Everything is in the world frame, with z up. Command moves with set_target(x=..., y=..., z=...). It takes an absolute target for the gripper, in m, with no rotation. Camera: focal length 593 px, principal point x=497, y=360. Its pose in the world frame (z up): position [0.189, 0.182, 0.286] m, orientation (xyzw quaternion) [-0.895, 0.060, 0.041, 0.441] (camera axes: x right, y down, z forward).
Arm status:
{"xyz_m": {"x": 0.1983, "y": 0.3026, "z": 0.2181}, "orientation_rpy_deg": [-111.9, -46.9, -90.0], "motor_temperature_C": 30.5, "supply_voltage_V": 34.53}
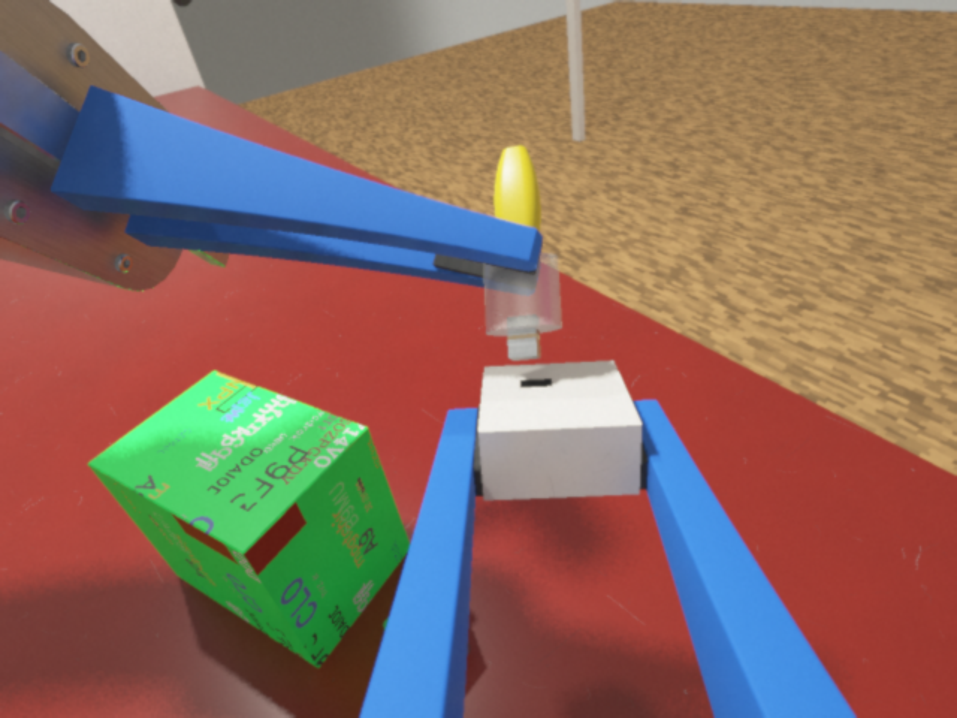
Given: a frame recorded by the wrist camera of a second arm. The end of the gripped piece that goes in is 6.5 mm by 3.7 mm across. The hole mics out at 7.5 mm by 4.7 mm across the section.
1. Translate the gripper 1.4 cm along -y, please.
set_target(x=0.1983, y=0.2886, z=0.2181)
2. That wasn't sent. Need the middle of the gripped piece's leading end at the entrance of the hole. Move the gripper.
set_target(x=0.2001, y=0.3006, z=0.2121)
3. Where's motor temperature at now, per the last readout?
30.5 C
